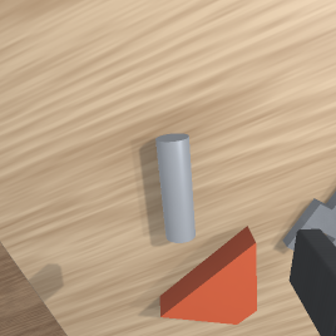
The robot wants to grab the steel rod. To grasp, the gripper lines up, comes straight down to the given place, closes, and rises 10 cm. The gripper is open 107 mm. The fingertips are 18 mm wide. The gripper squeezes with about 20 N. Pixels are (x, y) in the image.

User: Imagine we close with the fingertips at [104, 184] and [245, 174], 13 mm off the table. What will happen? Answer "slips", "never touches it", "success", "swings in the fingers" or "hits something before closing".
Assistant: success
